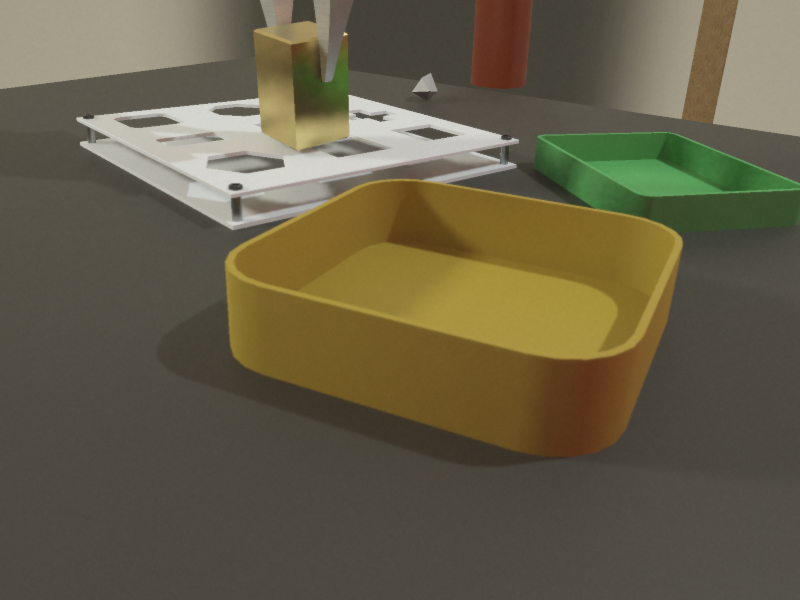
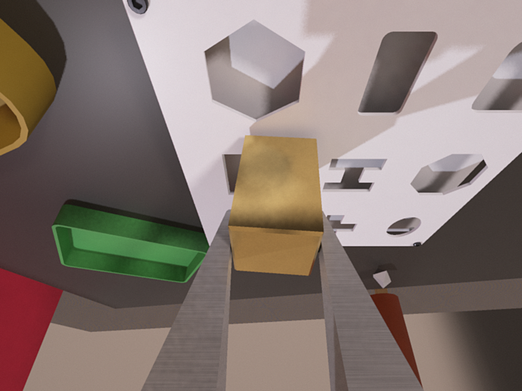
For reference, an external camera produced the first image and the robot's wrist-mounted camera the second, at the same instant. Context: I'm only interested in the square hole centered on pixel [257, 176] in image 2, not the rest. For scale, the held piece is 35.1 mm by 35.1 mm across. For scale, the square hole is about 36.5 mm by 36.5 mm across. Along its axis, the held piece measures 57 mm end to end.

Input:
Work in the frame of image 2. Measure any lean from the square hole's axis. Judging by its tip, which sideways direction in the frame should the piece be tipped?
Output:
Left

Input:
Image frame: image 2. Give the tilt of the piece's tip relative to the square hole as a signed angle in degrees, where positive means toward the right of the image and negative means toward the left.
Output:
+4°

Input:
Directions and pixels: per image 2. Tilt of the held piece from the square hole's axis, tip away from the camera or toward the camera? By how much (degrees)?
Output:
Away, 5 degrees

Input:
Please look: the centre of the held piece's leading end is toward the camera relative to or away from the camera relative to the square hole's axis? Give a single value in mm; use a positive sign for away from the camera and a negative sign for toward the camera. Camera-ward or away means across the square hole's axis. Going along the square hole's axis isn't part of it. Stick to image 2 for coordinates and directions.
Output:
-18.4

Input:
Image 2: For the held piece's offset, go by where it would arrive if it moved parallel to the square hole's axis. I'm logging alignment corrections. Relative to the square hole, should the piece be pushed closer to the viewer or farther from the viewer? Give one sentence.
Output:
It should be pushed farther from the viewer.

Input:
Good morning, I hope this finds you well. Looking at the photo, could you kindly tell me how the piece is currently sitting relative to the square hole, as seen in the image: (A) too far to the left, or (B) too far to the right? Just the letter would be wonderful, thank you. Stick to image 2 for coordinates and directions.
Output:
B
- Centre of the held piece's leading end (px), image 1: (305, 136)
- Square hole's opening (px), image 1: (345, 145)
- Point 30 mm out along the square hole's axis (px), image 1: (345, 91)
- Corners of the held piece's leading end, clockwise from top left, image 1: (264, 134), (312, 122), (346, 137), (297, 151)
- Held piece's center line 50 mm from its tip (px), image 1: (300, 44)
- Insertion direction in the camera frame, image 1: [-0.04, 0.91, 0.42]
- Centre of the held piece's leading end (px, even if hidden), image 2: (278, 161)
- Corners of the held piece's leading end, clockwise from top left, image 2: (247, 135), (313, 139), (305, 184), (249, 181)
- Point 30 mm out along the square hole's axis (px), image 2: (256, 218)
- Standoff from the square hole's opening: 5.2 mm
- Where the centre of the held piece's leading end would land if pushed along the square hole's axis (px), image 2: (278, 154)
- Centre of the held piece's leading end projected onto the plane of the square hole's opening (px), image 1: (305, 145)
